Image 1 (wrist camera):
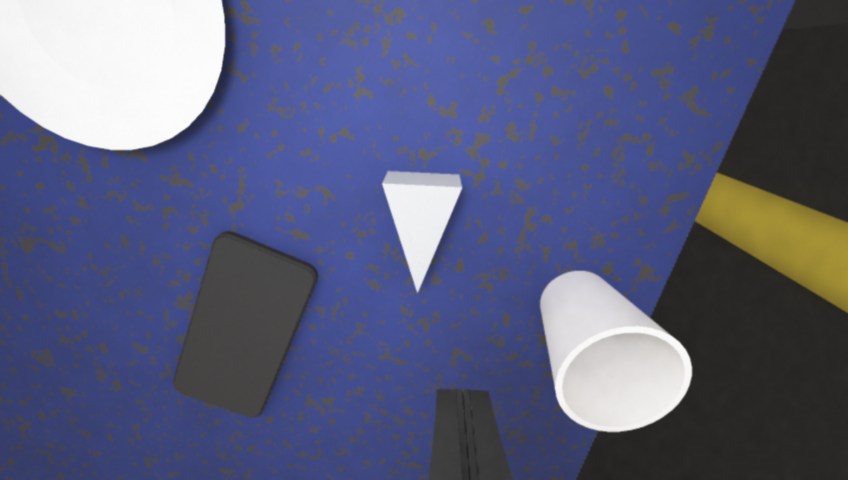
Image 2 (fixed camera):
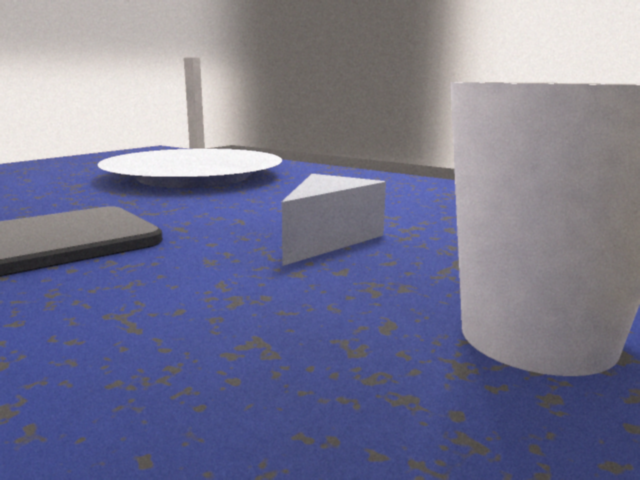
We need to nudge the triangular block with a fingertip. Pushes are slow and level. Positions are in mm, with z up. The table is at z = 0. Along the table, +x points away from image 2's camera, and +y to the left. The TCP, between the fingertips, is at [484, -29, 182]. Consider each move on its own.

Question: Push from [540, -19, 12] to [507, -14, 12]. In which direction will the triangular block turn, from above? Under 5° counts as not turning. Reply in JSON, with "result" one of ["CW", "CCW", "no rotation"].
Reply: {"result": "no rotation"}

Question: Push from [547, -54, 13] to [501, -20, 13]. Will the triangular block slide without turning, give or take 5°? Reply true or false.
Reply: true

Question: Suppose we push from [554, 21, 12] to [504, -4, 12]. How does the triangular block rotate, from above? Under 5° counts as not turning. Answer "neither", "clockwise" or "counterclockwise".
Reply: clockwise
